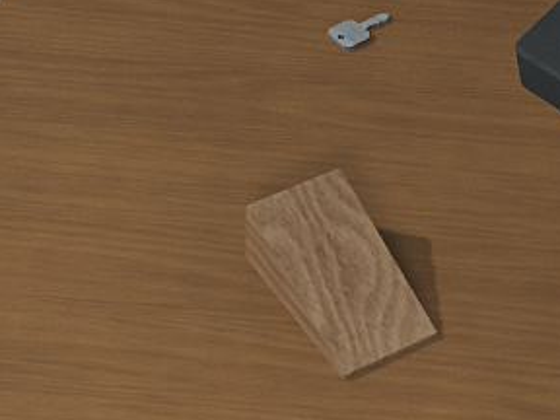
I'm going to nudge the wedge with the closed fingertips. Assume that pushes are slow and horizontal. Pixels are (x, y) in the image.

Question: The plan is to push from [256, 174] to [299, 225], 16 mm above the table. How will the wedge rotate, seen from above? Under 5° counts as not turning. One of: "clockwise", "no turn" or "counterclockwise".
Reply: no turn
